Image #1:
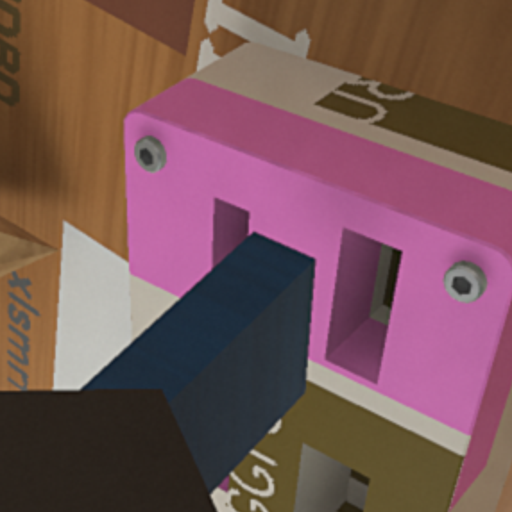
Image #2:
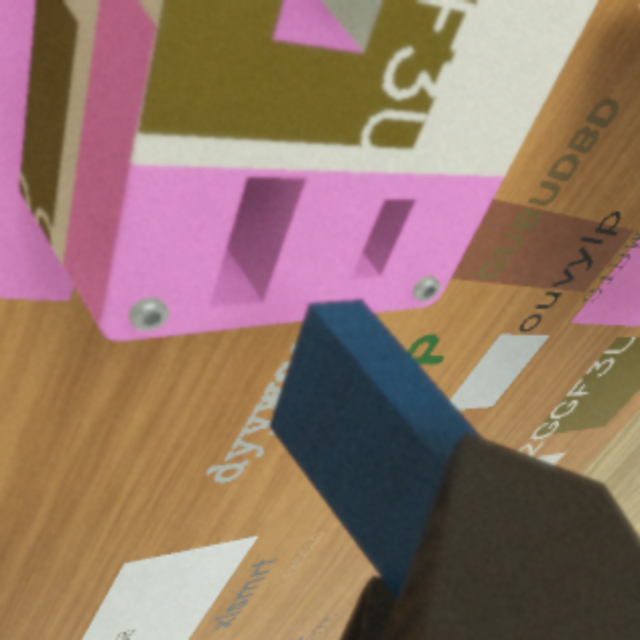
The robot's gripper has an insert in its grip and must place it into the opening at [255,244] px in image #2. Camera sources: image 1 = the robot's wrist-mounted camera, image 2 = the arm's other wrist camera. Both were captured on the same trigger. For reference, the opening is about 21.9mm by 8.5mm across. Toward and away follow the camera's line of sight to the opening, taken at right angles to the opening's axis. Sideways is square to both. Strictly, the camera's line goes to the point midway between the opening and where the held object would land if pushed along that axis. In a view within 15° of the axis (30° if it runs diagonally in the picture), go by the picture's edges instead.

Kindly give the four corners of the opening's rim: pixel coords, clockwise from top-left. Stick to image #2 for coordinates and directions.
(247, 176), (306, 177), (263, 302), (208, 307)
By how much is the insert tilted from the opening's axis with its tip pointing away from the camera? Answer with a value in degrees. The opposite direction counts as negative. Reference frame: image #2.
5
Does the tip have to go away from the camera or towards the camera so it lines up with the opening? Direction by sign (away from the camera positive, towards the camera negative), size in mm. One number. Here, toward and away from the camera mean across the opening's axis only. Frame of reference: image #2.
-7.3
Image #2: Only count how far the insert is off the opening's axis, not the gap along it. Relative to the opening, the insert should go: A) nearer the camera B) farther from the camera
A
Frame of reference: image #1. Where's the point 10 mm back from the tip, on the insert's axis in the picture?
(231, 365)
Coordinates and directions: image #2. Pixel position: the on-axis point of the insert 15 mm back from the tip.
(373, 439)
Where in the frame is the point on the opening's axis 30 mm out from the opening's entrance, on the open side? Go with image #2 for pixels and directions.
(370, 410)
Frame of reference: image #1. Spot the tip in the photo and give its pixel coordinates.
(281, 316)
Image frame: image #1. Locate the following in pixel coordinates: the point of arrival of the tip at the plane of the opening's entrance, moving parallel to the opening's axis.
(350, 255)
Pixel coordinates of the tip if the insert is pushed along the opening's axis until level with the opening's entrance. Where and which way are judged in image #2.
(259, 284)
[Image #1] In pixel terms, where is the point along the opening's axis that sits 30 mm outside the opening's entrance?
(224, 436)
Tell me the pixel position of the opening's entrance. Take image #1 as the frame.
(360, 309)
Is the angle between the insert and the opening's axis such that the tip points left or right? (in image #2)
left
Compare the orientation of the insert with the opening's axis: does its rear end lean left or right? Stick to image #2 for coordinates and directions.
right
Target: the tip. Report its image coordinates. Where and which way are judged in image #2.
(313, 364)
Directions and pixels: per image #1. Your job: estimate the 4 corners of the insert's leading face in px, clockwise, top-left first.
(253, 230), (316, 258), (305, 392), (251, 364)
